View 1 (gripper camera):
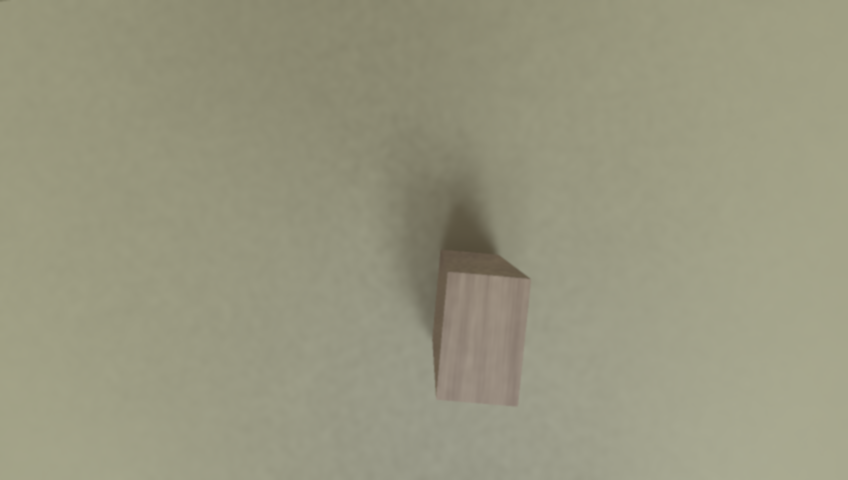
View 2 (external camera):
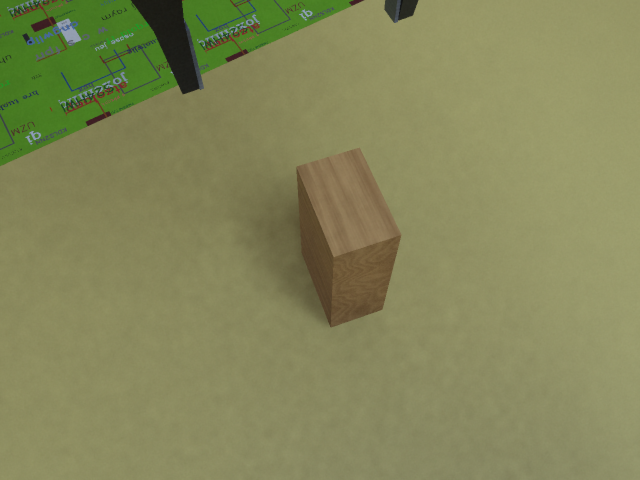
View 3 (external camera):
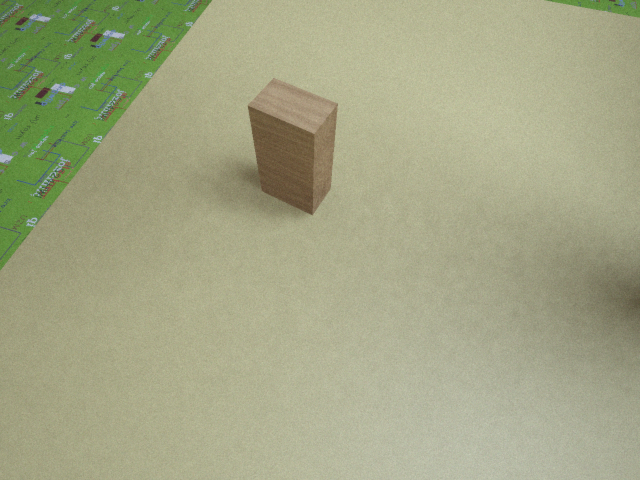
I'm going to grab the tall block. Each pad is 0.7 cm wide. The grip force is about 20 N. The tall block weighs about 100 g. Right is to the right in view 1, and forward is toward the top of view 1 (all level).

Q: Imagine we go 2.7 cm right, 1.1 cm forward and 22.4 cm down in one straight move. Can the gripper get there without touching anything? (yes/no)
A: no
